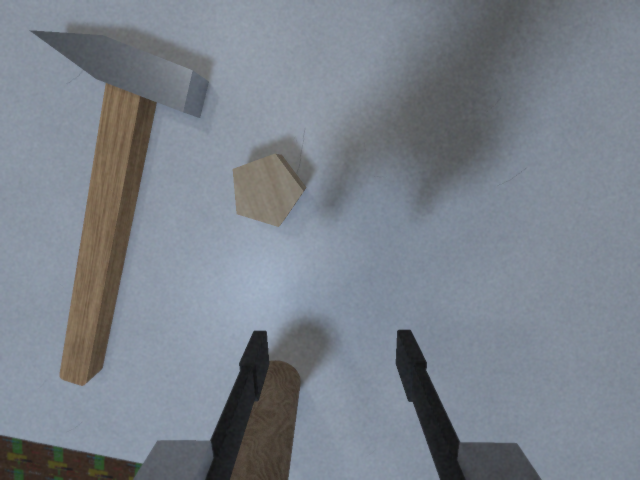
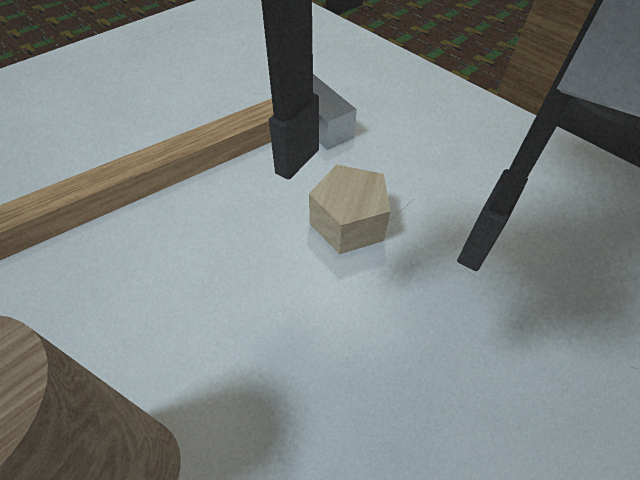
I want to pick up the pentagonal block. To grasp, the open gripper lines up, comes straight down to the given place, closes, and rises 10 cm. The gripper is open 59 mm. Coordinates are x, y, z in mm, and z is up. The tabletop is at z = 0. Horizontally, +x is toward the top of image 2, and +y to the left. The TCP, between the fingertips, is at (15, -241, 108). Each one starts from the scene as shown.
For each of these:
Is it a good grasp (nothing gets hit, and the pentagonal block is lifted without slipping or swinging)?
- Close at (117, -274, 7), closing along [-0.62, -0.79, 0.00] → No.
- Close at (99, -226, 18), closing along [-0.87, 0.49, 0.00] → Yes.
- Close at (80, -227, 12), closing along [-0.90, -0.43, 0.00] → Yes.
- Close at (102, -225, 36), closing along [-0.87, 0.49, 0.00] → No.
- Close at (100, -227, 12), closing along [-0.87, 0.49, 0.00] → Yes.
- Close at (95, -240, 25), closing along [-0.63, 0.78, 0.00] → Yes.
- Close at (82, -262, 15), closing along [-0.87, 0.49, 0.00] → No.
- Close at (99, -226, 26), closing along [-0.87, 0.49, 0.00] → Yes.
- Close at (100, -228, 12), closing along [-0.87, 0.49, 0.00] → Yes.
